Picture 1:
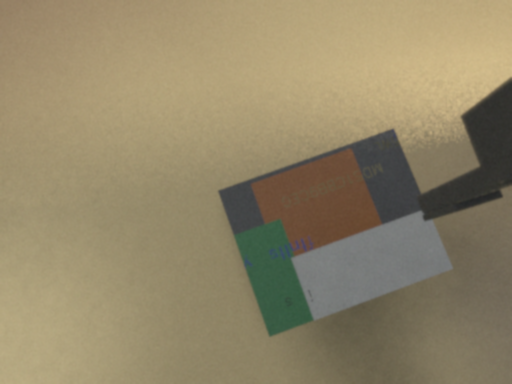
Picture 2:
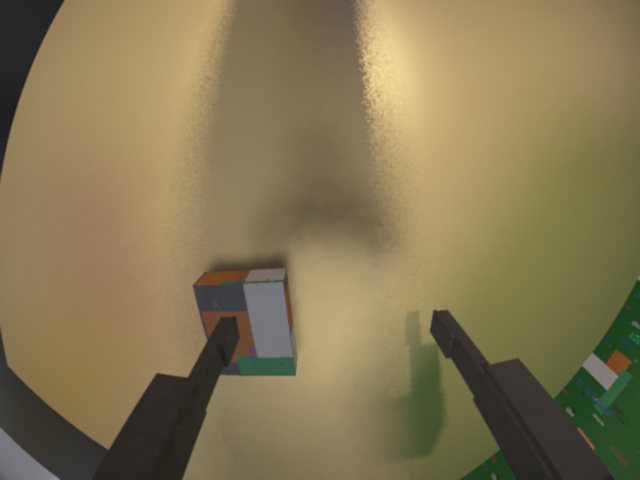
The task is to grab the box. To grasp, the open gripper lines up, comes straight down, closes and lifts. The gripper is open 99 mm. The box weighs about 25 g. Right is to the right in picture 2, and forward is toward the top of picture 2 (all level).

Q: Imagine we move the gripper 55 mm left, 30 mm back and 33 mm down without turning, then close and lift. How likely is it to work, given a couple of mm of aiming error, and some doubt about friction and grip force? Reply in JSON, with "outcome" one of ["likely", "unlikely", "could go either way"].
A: {"outcome": "could go either way"}

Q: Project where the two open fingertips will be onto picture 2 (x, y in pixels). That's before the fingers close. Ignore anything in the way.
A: [180, 332] and [323, 336]

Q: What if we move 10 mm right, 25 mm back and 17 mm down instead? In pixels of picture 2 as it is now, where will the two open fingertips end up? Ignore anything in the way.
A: [267, 346] and [430, 339]

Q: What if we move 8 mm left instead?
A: [222, 326] and [416, 321]

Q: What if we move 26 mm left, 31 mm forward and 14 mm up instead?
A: [168, 280] and [396, 278]

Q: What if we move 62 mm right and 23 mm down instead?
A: [355, 305] and [501, 293]

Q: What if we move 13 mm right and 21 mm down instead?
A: [270, 307] and [439, 300]

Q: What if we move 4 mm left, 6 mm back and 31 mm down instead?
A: [245, 308] and [406, 304]
